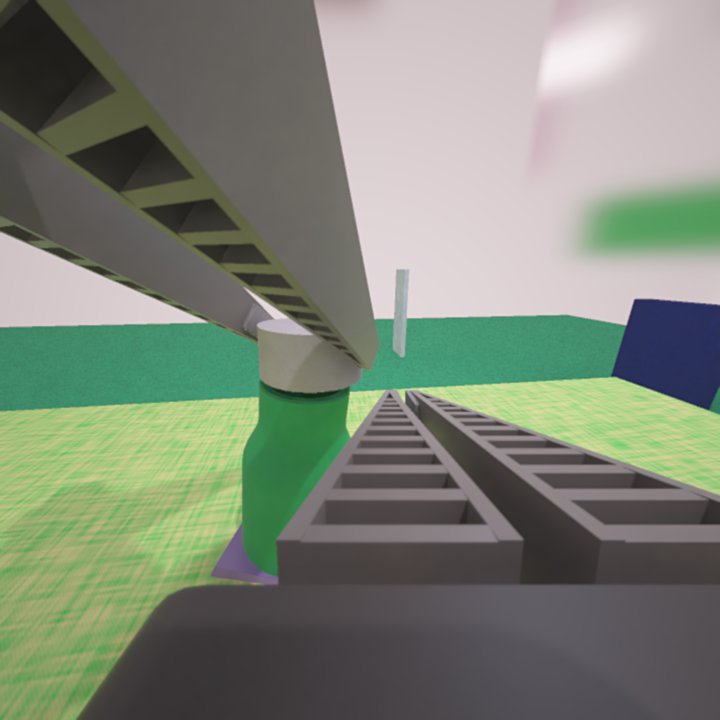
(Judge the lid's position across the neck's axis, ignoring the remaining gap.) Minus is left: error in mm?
2.6 mm
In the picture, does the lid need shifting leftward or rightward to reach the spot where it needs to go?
It needs shifting leftward.
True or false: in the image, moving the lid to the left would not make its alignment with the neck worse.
True
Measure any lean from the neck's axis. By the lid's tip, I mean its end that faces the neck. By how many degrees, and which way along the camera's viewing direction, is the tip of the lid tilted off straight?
3° toward the camera
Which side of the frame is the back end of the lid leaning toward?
Left
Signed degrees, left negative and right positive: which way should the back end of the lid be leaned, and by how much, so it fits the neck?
+5°
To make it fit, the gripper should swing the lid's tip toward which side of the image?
Left
